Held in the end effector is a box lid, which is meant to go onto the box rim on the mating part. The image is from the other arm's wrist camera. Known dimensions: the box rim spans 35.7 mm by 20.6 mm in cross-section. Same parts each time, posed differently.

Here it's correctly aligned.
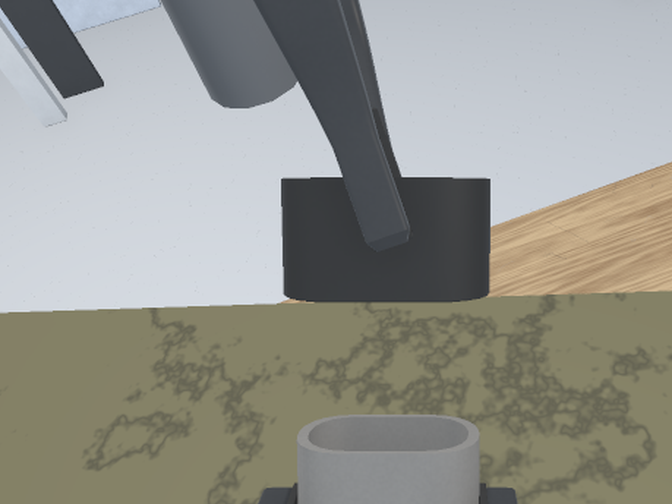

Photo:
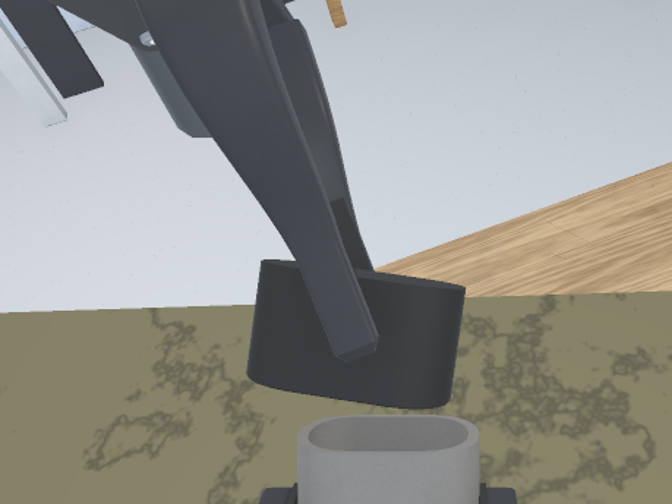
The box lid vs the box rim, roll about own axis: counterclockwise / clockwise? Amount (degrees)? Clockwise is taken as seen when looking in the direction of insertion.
clockwise, 4 degrees

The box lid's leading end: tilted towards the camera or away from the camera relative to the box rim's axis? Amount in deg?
towards, 4 degrees

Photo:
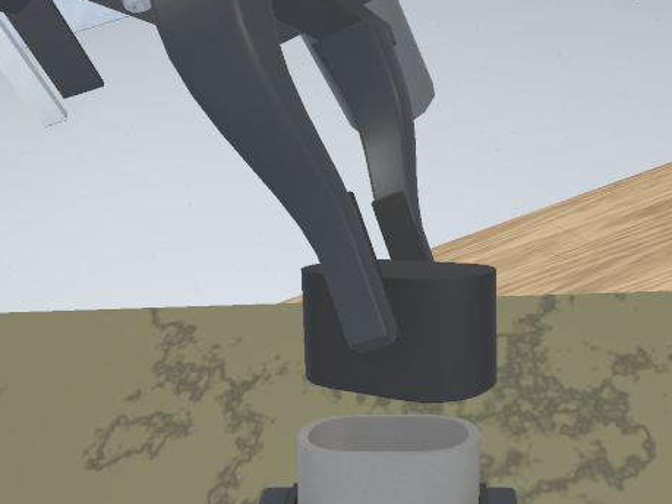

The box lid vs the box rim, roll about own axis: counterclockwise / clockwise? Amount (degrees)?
clockwise, 29 degrees

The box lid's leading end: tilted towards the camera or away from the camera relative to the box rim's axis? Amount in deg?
0 degrees

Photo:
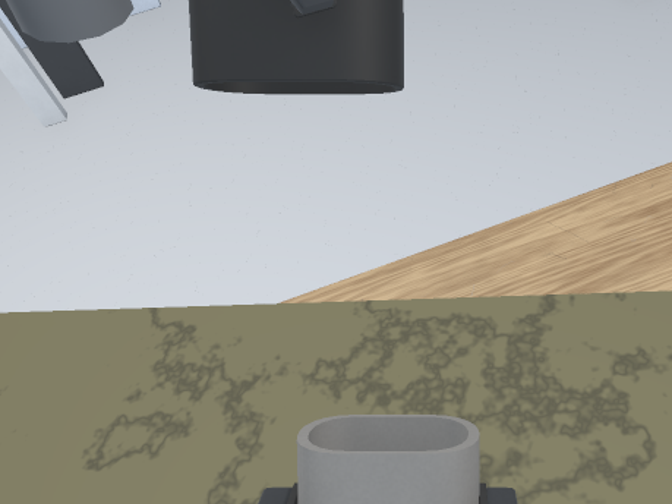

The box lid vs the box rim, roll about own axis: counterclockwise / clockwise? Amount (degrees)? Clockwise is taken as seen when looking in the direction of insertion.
clockwise, 2 degrees

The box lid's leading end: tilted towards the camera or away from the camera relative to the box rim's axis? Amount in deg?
away, 3 degrees

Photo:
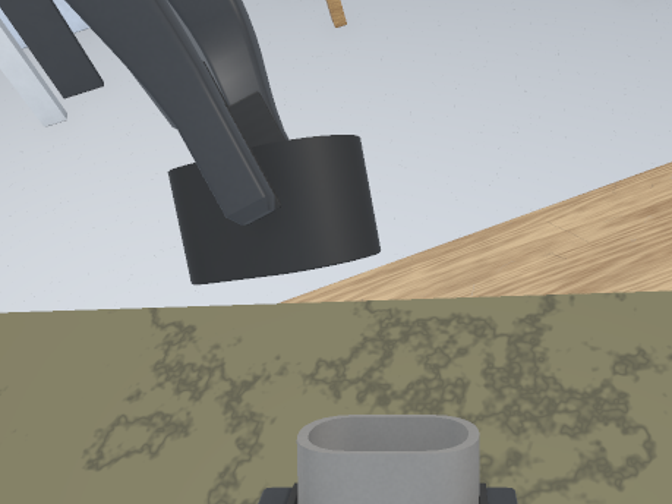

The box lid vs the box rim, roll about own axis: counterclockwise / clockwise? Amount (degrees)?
clockwise, 30 degrees

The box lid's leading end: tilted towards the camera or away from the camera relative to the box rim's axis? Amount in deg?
towards, 2 degrees

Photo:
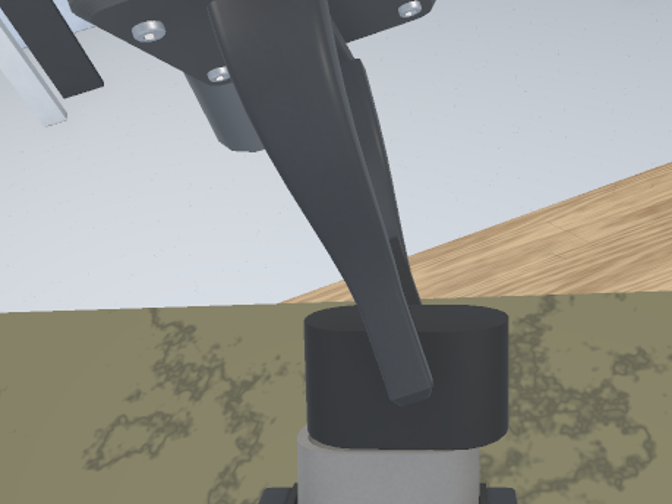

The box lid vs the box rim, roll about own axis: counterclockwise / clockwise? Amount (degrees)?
clockwise, 3 degrees

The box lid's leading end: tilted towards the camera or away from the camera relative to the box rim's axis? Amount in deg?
away, 1 degree

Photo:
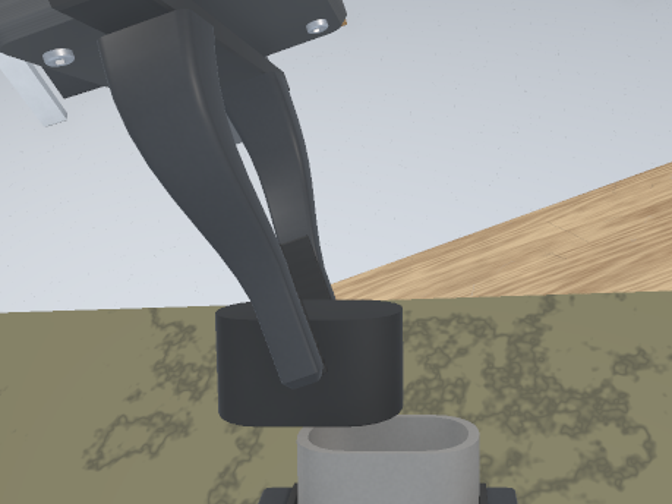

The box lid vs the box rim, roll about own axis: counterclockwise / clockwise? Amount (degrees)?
0 degrees

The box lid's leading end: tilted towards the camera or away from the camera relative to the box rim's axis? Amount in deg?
0 degrees

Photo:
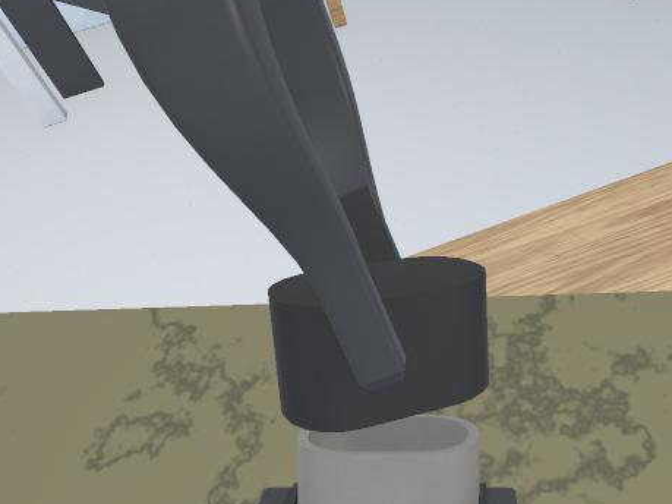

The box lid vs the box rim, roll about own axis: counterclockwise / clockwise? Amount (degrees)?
counterclockwise, 25 degrees

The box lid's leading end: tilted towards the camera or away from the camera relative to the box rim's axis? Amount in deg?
away, 8 degrees
